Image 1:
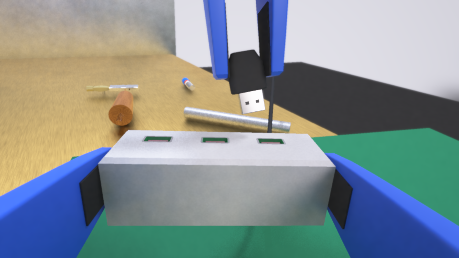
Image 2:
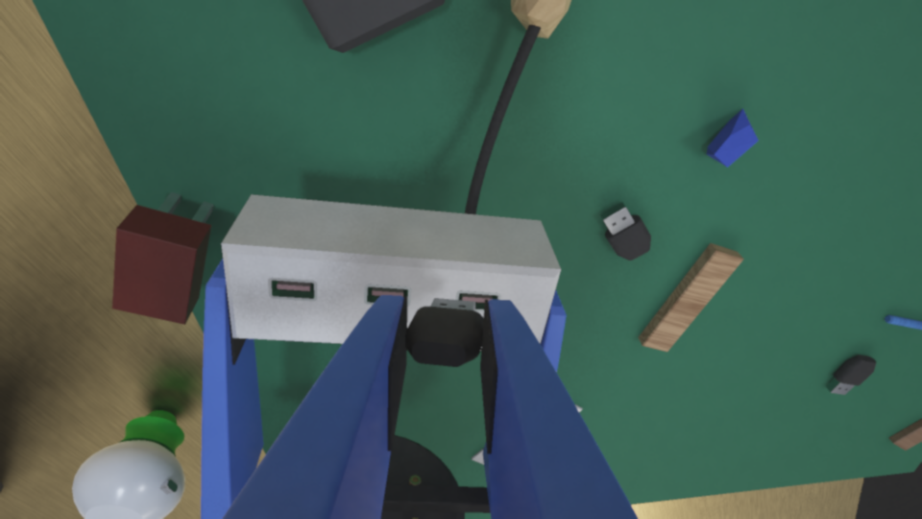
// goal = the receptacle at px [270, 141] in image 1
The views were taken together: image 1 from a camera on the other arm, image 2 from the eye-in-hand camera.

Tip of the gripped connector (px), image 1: (253, 112)
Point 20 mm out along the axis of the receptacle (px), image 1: (275, 98)
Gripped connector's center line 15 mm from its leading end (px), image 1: (247, 79)
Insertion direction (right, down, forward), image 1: [-0.04, 0.94, 0.35]
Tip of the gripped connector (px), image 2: (454, 308)
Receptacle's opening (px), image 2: (477, 301)
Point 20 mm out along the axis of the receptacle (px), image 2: (485, 350)
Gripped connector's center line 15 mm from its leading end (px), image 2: (446, 331)
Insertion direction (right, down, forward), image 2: [-0.08, -0.53, 0.84]
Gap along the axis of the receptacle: 12 mm
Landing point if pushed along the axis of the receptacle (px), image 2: (451, 282)
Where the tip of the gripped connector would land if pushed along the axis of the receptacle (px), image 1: (251, 135)
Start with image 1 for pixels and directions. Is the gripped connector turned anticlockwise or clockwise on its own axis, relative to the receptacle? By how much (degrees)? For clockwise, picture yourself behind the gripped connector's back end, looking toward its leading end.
4° anticlockwise
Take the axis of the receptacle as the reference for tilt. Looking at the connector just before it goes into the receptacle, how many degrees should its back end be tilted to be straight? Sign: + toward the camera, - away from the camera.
+14°
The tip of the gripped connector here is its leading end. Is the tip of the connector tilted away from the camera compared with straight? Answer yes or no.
no
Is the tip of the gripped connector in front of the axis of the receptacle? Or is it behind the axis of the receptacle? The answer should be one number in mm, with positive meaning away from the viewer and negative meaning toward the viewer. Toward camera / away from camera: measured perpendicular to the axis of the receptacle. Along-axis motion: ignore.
+4
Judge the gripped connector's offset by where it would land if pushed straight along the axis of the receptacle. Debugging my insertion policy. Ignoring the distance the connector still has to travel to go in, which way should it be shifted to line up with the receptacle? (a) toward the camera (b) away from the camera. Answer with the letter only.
a
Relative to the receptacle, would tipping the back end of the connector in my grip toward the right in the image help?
Yes
